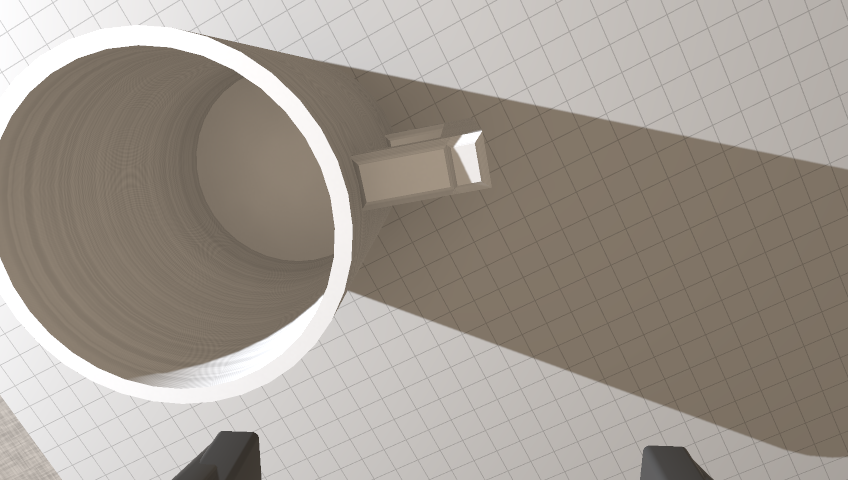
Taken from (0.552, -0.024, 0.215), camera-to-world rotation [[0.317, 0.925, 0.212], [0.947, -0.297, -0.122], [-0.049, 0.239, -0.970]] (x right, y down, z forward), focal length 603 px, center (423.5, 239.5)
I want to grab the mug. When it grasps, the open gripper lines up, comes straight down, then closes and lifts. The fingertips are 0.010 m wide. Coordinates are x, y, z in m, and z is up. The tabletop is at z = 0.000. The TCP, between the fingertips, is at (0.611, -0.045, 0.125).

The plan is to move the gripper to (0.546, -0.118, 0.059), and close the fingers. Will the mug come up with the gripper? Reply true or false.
true

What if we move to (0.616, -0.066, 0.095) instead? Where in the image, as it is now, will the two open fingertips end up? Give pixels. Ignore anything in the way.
(225, 428) and (509, 438)
